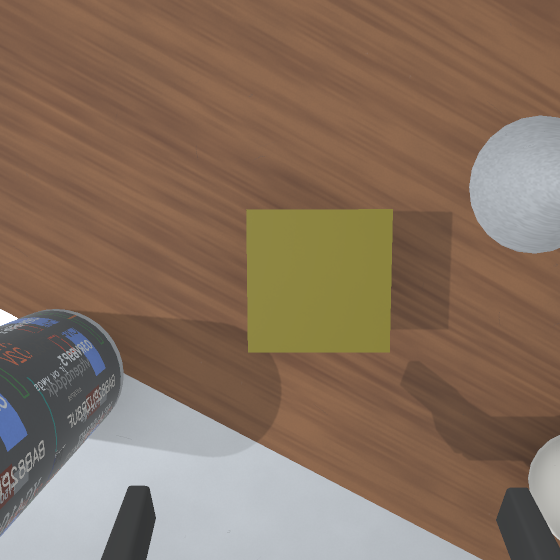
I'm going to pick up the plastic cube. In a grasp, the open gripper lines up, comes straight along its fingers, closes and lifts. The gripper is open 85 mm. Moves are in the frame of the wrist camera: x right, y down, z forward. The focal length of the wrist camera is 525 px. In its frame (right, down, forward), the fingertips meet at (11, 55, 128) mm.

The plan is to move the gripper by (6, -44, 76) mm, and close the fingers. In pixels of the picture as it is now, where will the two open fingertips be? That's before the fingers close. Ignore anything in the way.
(215, 308) and (433, 308)

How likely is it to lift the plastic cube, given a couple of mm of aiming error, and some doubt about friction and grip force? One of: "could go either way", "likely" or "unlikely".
could go either way
